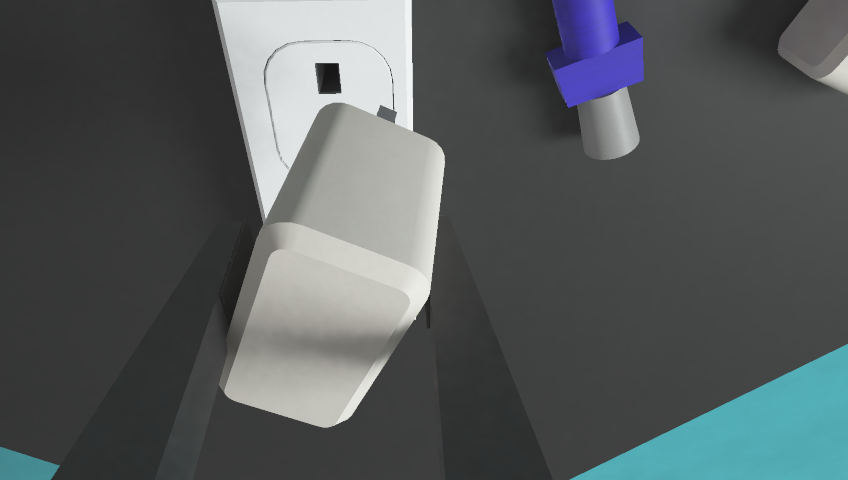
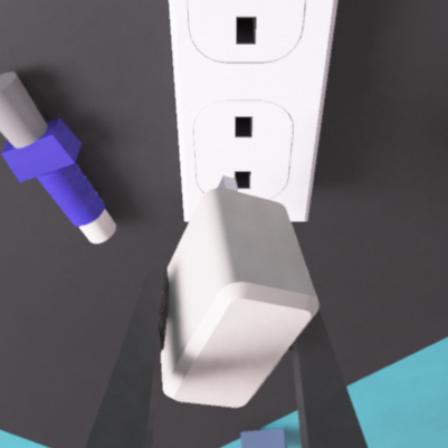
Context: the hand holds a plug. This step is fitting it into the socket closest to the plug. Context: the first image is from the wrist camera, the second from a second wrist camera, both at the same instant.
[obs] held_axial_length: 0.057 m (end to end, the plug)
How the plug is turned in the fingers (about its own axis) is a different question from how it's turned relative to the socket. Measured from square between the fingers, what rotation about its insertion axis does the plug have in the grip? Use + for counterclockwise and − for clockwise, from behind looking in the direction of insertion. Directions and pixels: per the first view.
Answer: -23°
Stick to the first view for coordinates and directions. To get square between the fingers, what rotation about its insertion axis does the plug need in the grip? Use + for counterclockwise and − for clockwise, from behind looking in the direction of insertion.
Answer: 23°
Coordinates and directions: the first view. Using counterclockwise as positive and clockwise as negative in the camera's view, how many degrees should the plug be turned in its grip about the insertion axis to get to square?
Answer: +23°
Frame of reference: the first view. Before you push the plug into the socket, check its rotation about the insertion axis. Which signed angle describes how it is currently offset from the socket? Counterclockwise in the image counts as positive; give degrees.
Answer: -23°
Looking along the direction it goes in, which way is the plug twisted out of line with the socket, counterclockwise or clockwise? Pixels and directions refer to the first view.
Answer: It's twisted 23° clockwise out of line.
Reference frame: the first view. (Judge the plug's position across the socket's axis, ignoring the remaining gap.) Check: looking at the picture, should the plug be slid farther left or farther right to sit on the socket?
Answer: Farther left
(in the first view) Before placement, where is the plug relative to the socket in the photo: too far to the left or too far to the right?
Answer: It's too far to the right.
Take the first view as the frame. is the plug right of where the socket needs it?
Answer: yes
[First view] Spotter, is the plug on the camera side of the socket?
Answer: Yes
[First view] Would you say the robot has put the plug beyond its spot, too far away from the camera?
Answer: No
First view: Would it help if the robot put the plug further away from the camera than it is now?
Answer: Yes
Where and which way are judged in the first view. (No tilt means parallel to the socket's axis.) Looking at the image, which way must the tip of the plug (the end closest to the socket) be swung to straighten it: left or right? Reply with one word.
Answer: left
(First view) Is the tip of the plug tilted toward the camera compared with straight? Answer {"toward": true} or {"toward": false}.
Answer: {"toward": true}
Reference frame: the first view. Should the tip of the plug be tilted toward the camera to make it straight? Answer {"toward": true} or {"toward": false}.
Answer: {"toward": false}
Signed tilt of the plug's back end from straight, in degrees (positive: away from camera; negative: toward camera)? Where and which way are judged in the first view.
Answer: +3°
